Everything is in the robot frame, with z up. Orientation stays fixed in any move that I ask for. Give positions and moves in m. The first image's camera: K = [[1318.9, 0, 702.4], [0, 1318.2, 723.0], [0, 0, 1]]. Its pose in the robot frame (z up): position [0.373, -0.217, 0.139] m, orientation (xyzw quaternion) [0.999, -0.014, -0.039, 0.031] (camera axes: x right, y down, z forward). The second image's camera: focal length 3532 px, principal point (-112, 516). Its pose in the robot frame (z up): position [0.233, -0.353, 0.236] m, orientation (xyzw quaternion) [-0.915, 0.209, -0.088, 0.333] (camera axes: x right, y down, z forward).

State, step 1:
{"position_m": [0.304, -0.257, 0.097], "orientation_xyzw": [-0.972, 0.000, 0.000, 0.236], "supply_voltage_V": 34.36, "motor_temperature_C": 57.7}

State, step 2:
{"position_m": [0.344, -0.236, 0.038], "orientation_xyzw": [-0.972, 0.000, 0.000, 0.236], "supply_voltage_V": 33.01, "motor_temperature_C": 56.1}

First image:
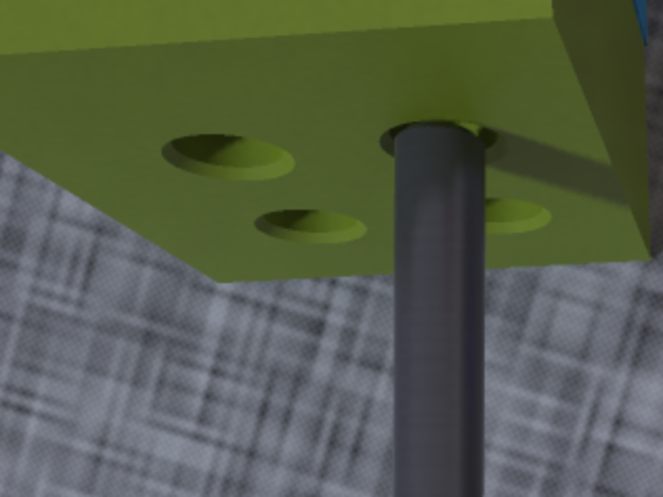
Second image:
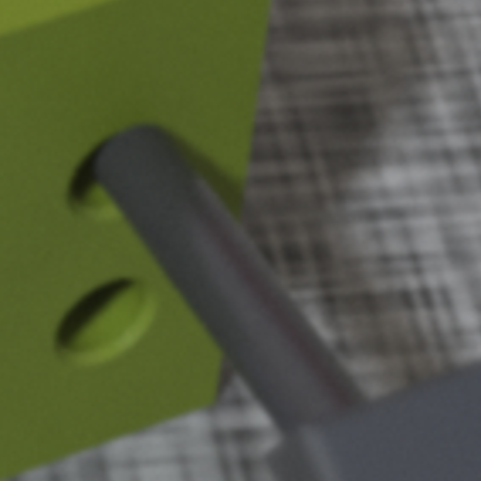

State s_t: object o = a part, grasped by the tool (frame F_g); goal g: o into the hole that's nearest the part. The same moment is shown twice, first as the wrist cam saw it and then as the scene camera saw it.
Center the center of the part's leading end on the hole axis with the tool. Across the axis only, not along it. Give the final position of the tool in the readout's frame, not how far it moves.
[0.344, -0.236, 0.035]

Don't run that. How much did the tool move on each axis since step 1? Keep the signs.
[0.040, 0.021, -0.059]

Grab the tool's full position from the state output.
[0.344, -0.236, 0.038]
